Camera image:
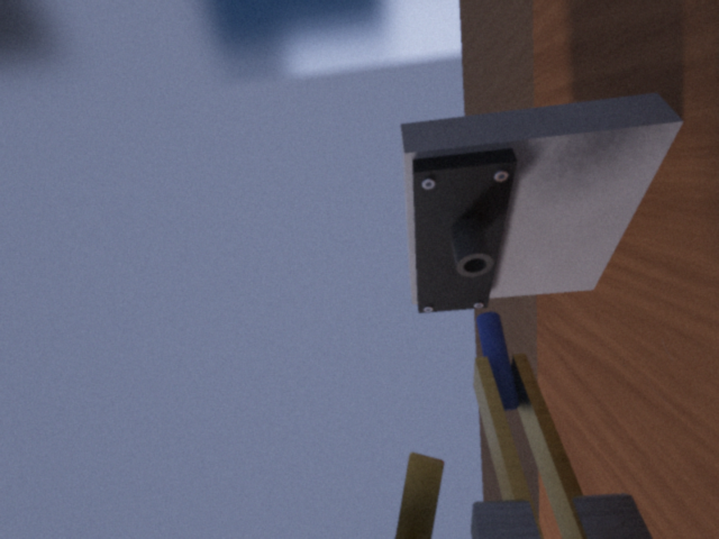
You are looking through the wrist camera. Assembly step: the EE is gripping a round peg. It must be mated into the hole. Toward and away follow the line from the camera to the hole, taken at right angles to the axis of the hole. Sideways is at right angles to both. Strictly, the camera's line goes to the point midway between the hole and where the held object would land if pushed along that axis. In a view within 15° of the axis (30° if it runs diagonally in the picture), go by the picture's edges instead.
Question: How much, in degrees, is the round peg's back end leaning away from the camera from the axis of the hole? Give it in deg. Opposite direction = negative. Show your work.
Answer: If it were straight, the round peg would be seen about 59° from end-on
It's seen about 73° from end-on
Its back end leans 73 - 59 = 14° further from the camera, so its tip points nearer to the camera
Final answer: 14
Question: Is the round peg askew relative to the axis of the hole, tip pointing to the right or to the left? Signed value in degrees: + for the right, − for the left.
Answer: 2
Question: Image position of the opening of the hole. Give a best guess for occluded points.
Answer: (474, 265)
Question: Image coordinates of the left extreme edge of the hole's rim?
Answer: (463, 268)
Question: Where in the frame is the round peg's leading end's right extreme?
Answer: (496, 313)
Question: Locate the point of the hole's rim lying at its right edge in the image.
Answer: (486, 263)
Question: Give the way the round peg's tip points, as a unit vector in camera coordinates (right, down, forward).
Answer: [-0.06, -0.90, 0.43]
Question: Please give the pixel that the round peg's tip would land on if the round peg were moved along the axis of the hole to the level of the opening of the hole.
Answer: (475, 265)
